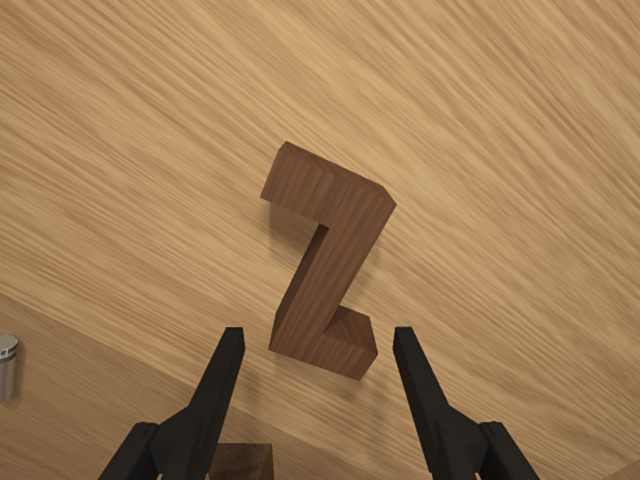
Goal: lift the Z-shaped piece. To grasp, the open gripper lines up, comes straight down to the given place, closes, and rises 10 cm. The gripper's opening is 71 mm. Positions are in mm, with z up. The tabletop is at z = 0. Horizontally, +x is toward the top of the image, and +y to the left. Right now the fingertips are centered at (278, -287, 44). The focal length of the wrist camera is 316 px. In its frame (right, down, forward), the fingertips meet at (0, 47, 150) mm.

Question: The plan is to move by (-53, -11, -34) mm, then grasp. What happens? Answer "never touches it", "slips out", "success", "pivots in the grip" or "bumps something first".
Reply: never touches it

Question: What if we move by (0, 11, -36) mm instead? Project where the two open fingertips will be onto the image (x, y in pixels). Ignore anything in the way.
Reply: (239, 295) and (361, 295)

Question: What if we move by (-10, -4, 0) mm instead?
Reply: (254, 355) and (399, 355)

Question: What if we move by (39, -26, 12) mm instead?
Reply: (295, 280) and (476, 279)

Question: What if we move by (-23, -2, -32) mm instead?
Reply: (263, 332) and (382, 332)

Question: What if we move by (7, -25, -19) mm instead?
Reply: (298, 303) and (434, 303)

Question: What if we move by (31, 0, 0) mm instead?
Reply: (237, 282) and (400, 282)
